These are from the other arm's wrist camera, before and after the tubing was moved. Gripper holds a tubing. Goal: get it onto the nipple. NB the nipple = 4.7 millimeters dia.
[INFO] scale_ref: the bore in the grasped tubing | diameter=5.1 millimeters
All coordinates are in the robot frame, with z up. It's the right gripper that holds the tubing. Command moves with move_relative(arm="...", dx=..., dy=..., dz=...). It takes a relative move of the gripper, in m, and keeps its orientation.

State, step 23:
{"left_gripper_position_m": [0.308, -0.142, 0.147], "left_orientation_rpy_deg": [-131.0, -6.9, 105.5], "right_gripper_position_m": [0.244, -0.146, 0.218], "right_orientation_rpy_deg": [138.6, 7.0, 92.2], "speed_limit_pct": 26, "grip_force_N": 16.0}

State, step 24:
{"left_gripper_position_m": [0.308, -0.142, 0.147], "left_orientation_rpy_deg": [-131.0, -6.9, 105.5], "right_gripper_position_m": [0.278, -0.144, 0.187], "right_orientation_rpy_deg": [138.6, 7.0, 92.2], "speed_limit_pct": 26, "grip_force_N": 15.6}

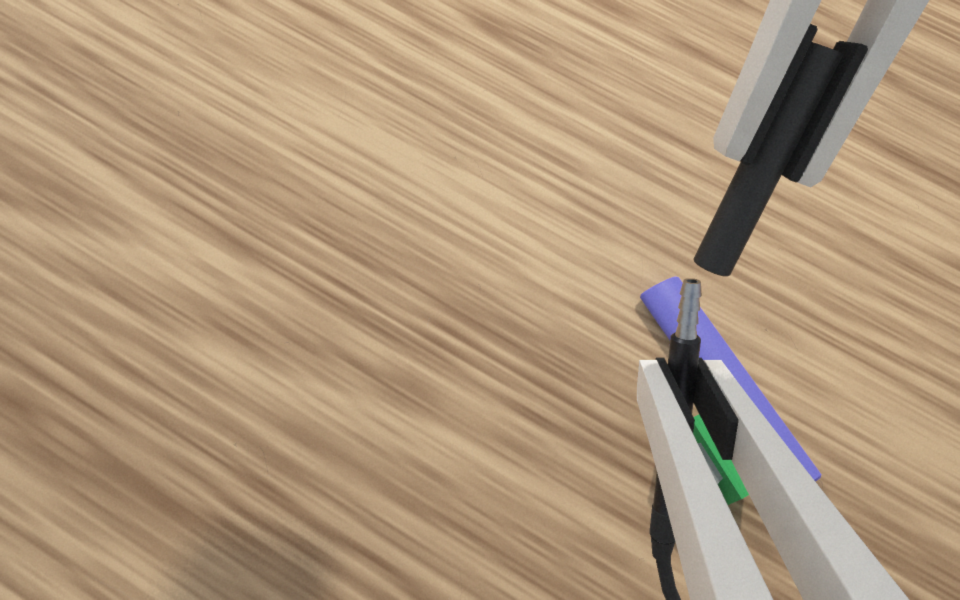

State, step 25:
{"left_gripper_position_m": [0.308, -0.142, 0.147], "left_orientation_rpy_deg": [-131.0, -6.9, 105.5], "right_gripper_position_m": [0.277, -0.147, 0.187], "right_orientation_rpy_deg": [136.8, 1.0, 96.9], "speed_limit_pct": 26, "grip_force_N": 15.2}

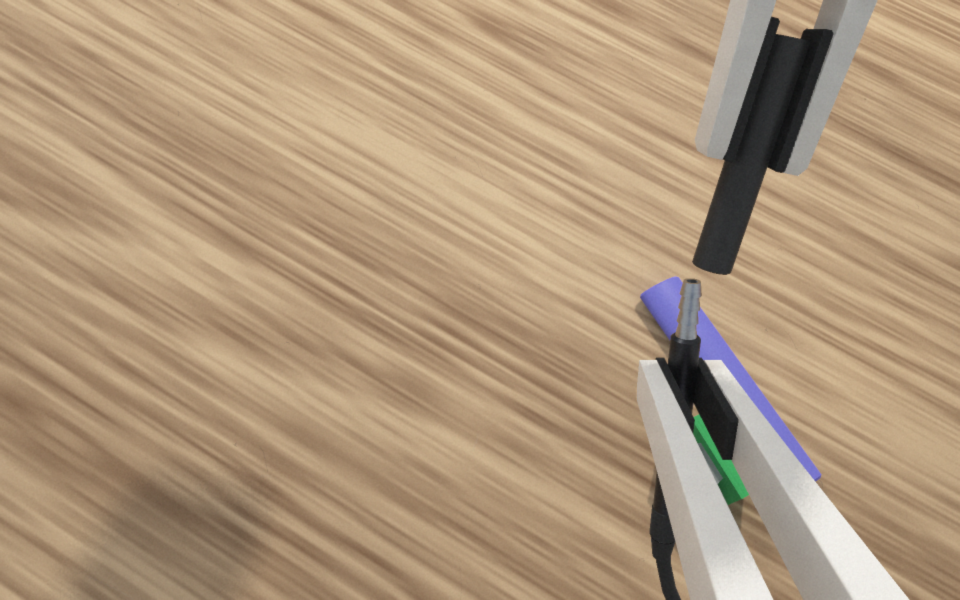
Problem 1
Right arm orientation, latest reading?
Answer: [136.8, 1.0, 96.9]
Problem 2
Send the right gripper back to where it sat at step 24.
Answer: move_relative(arm="right", dx=0.001, dy=0.003, dz=0.000)
